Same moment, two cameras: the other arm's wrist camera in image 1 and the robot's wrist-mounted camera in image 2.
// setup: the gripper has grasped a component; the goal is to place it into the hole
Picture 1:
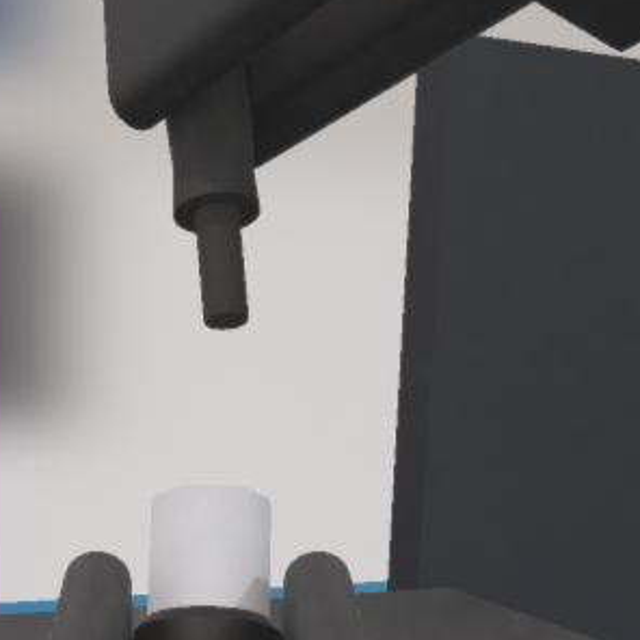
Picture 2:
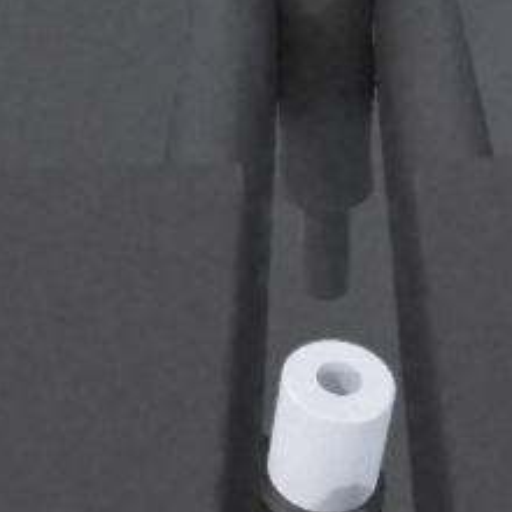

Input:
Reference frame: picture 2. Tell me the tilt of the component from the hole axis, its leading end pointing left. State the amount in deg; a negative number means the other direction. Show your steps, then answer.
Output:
Leading end at (326, 285)
30 mm back along its center line: (325, 67)
If it were straight, that would be at (364, 68)
The difference has a component of 38.4 px left
At about 8.89 px/mm, that's 38.4 / 8.89 = 4.3 mm
Its back end leans asin(4.3 / 30) = 8° that way, so its leading end points right
Answer: -8
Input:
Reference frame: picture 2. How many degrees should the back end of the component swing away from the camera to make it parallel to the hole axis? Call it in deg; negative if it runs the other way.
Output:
2
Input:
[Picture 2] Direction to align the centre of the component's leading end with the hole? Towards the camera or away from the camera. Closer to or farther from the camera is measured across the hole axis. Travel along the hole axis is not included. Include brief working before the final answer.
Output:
Picture 2: leading end at (326, 285), hole at (339, 378)
Picture 1: leading end at (226, 321), hole at (211, 502)
Let g be the gap along the axis, d the offset away from picture 2's camera, and s the offset to the right in picture 2
s ≈ -3.7 mm
In picture 2 it looks 10.0 mm out along the axis: 0.76 g + 0.65 d + 0.01 s = 10.0
In picture 1 it looks 22.7 mm out along the axis: 0.94 g - 0.29 d - 0.18 s = 22.7
Solving: g = 20.7 mm, d = -8.8 mm
Answer: Away
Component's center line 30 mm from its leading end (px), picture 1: (207, 106)
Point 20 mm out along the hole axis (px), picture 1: (214, 360)
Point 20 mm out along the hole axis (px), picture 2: (362, 254)
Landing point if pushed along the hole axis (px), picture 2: (302, 419)
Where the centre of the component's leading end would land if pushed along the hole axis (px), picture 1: (223, 475)
